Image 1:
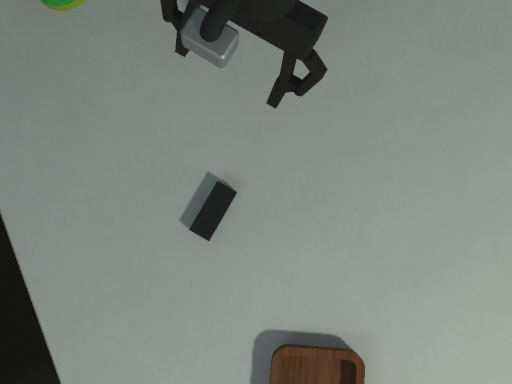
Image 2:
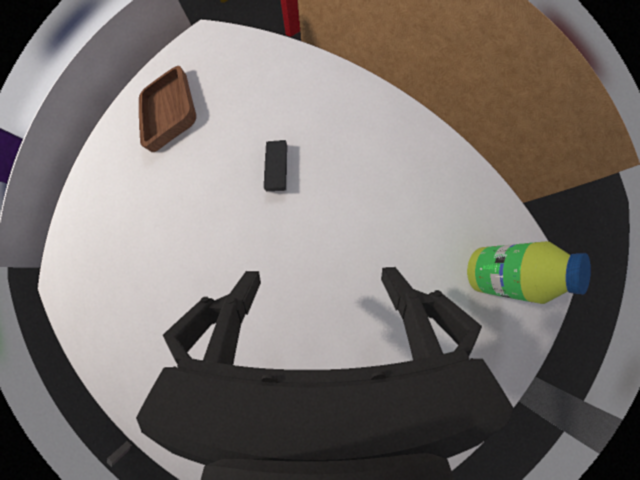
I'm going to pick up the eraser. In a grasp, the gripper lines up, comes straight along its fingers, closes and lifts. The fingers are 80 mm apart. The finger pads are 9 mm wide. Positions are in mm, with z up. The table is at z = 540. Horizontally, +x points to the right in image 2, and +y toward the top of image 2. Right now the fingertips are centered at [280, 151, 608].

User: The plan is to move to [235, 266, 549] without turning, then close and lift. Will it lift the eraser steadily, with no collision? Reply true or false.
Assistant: true

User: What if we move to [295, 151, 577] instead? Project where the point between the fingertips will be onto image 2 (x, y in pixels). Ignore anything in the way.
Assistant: [340, 272]

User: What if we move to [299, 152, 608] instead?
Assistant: [351, 274]
